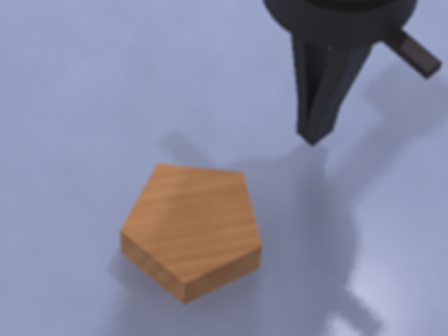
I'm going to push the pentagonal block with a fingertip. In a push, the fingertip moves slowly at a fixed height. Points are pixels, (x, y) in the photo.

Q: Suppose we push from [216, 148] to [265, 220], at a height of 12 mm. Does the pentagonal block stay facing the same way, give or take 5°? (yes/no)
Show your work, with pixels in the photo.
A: In the photo, it goes mostly down.
The center of mass is at [193, 229].
The push's line passes right of the center of mass.
Pushing down, right of the center of mass, turns it clockwise.
Answer: no
